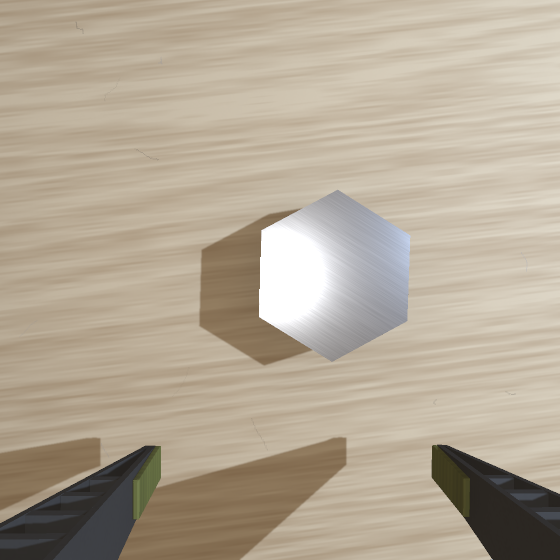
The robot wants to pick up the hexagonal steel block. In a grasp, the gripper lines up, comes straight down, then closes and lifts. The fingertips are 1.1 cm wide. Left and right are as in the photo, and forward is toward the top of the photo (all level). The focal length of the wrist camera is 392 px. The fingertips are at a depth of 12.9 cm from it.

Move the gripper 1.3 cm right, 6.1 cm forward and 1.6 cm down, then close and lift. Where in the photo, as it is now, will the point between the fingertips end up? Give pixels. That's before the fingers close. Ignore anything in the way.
(330, 276)

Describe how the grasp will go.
It's held firmly, and lifts cleanly.

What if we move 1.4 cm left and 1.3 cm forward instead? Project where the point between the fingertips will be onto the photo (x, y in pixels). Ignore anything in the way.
(256, 424)

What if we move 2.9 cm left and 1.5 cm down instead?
(214, 443)

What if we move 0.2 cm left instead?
(290, 461)

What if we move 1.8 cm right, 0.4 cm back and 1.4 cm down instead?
(343, 453)

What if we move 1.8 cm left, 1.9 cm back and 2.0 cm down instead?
(247, 487)

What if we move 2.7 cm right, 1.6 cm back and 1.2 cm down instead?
(370, 488)
